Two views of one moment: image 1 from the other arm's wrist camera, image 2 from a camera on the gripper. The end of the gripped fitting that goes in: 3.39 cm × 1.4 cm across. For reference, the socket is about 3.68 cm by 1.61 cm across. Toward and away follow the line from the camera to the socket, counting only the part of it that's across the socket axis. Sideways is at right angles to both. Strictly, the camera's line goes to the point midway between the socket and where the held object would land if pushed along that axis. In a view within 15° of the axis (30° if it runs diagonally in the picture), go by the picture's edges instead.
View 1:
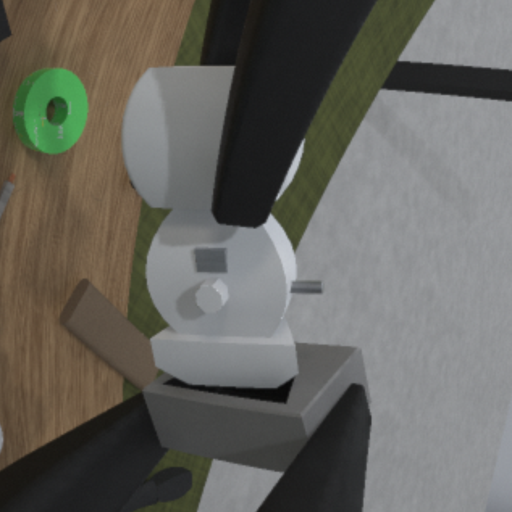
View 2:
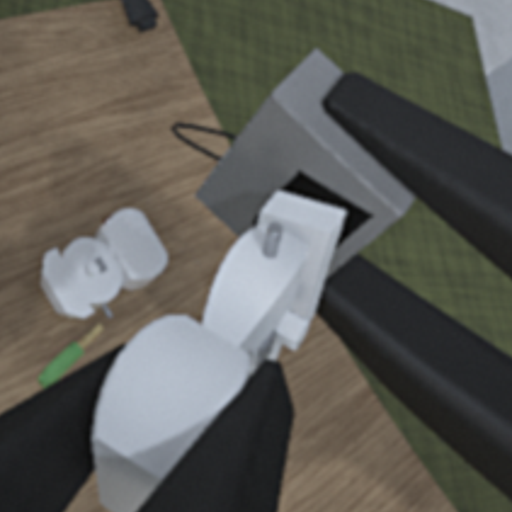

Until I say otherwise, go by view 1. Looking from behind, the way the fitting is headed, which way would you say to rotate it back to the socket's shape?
Clockwise.

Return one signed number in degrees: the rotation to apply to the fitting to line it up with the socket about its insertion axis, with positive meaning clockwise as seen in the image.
19

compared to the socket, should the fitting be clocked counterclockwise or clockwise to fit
clockwise

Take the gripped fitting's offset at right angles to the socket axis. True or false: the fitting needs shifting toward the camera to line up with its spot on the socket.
False

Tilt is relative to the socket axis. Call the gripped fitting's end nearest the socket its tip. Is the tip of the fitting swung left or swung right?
It's swung left.

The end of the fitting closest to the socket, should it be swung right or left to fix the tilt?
It should be swung right.

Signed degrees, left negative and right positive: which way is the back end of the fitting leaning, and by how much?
+5°
